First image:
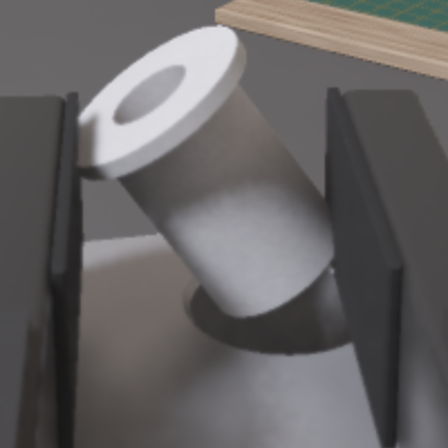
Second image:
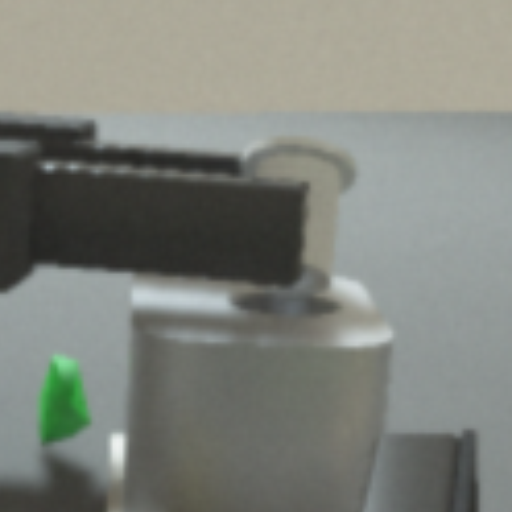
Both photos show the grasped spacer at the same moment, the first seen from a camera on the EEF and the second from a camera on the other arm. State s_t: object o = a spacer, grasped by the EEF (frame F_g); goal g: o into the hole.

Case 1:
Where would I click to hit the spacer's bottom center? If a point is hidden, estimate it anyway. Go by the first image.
[278, 261]
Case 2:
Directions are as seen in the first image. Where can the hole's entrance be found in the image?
[279, 300]
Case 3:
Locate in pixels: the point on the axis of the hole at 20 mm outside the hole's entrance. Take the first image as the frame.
[281, 137]
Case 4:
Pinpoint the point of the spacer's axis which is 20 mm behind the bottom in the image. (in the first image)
[174, 127]
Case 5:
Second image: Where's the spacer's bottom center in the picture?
[287, 278]
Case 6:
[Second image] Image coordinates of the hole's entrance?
[285, 303]
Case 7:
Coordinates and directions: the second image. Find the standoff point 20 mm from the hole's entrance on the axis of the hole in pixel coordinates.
[291, 199]
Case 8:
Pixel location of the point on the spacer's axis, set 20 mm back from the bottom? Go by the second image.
[297, 185]
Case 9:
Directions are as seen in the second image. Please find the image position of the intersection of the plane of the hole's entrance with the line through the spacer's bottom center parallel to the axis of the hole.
[286, 303]
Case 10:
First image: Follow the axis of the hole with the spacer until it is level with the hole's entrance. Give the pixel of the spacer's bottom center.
[277, 299]
